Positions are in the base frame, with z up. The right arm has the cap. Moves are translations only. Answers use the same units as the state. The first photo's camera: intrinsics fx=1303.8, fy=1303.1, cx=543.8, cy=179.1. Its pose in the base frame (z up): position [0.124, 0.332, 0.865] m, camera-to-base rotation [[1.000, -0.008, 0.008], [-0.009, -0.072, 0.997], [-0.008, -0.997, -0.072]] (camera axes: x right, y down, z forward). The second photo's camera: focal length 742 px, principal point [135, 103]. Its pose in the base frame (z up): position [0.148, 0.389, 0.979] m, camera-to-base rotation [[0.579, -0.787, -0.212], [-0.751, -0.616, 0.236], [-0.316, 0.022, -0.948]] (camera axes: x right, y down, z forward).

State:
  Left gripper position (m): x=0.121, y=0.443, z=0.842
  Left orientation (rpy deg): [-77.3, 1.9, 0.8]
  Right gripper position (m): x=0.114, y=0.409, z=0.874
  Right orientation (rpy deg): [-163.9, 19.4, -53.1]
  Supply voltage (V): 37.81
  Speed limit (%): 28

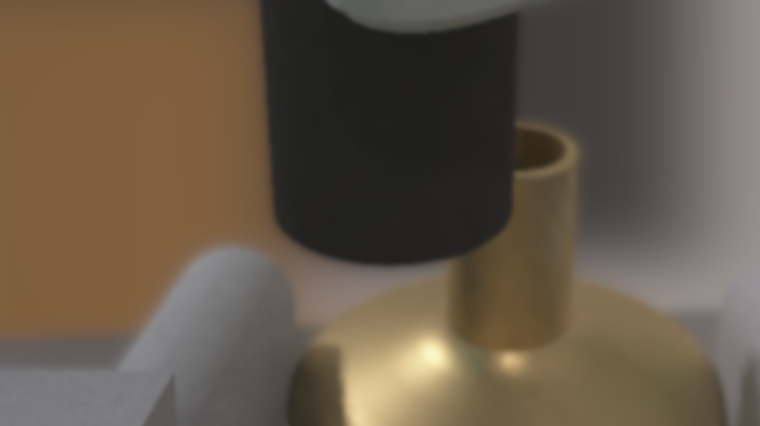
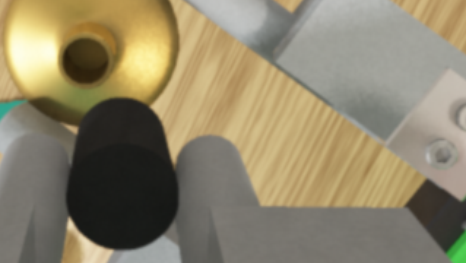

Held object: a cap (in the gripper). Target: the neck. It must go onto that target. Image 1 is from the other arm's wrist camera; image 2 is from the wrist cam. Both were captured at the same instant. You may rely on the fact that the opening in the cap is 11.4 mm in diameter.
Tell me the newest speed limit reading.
28%
